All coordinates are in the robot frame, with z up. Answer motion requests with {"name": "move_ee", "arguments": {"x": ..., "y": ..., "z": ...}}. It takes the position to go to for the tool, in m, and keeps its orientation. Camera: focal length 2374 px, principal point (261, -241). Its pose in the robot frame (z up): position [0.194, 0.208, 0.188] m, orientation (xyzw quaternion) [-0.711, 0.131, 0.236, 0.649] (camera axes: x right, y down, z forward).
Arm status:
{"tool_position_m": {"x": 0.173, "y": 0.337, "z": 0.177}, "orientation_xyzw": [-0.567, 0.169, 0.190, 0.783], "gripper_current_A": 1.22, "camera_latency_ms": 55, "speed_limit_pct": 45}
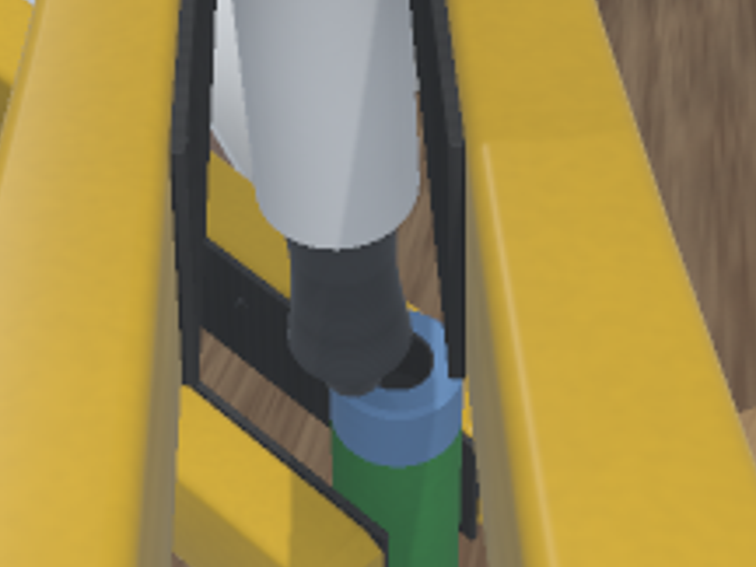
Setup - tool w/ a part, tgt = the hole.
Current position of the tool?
{"x": 0.173, "y": 0.337, "z": 0.177}
